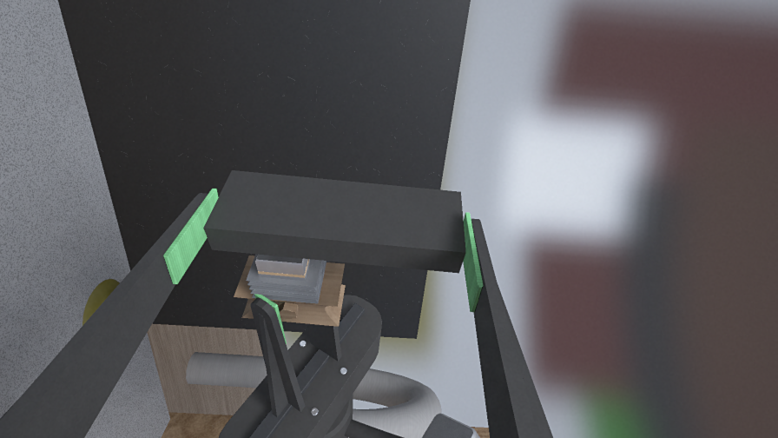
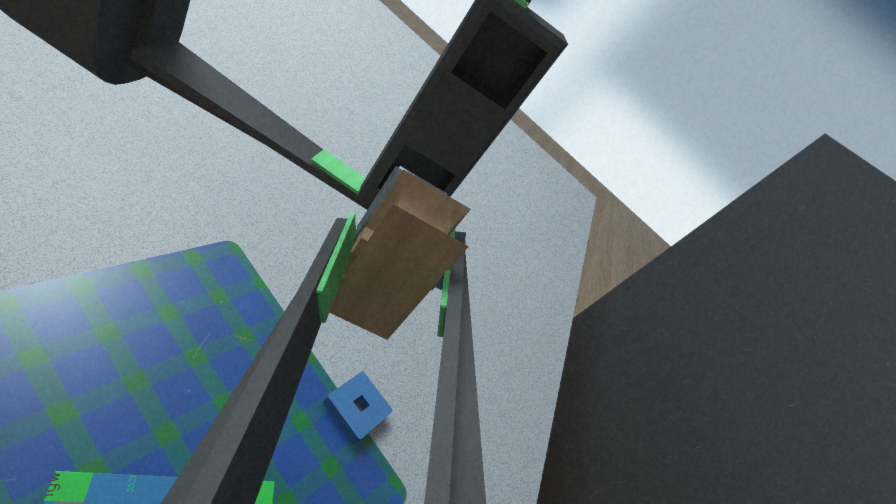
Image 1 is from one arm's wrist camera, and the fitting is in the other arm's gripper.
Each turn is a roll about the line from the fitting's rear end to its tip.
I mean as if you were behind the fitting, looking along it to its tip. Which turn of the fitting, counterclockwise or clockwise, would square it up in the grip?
counterclockwise

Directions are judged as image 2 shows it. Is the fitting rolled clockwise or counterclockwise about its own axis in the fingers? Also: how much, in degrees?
28 deg clockwise

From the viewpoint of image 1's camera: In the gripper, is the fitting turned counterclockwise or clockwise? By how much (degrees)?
28 deg counterclockwise
